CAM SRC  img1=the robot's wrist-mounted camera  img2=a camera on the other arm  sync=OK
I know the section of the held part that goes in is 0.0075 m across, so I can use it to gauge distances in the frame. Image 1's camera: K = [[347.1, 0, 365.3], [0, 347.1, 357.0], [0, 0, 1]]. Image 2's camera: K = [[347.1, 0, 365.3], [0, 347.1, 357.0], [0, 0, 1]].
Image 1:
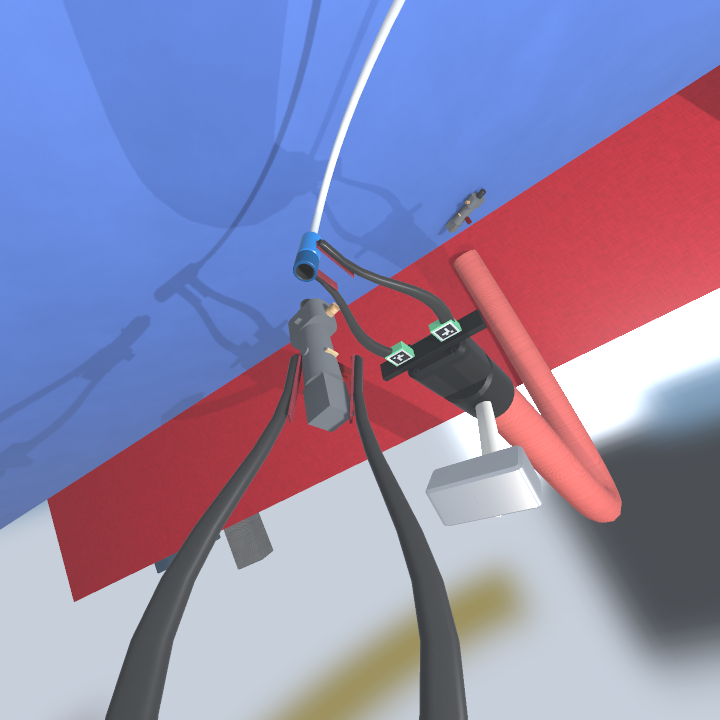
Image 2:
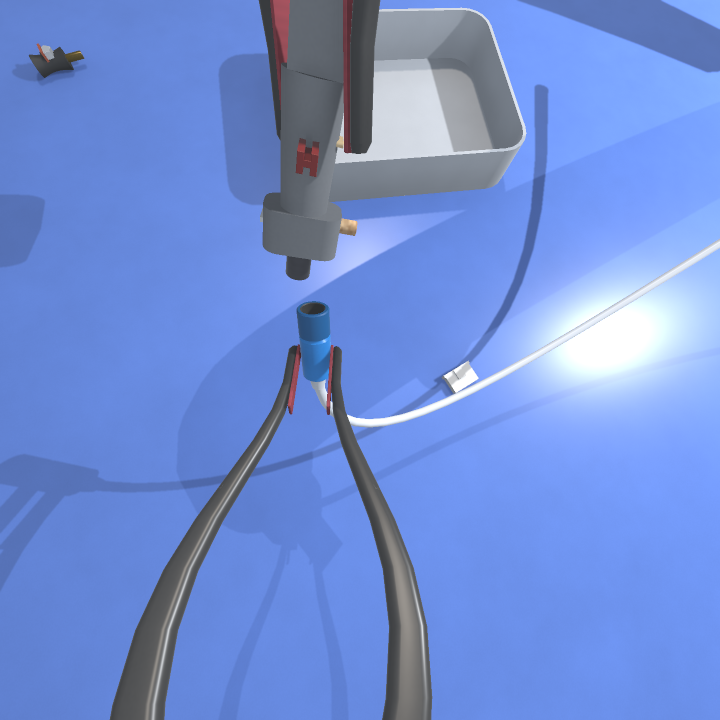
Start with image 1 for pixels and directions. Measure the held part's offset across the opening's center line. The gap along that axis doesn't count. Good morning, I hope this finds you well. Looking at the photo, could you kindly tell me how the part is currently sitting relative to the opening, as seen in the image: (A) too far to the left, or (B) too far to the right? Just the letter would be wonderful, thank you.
B
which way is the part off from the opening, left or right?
right
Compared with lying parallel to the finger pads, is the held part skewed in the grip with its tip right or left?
left
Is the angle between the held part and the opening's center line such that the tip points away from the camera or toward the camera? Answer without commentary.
away
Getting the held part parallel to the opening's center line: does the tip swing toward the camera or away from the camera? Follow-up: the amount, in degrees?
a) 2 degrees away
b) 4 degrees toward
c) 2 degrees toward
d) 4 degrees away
b
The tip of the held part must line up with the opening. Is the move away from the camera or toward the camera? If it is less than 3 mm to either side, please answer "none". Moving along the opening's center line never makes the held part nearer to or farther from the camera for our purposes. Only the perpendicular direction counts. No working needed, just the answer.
toward
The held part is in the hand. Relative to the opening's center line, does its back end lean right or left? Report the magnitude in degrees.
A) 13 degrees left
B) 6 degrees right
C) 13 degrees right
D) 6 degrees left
C
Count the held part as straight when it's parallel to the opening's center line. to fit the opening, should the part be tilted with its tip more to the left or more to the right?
right
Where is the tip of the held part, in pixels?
(307, 304)
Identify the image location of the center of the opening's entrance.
(305, 272)
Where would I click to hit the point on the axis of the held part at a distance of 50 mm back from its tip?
(324, 385)
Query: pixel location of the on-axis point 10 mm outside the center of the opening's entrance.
(302, 283)
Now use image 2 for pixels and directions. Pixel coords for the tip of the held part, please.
(297, 273)
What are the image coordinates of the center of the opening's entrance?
(312, 308)
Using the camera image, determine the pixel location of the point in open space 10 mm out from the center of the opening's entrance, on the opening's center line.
(311, 282)
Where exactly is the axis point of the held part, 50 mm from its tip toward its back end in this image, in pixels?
(315, 76)
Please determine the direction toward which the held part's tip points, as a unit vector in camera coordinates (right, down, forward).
[-0.21, 0.69, 0.69]
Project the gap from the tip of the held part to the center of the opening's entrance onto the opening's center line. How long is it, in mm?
16.1 mm
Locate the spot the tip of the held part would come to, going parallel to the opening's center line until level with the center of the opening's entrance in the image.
(301, 318)
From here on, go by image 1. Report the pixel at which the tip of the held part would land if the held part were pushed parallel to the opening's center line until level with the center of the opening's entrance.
(311, 285)
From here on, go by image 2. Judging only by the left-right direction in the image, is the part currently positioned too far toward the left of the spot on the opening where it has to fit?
Yes
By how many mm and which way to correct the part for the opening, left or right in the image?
4.1 mm right
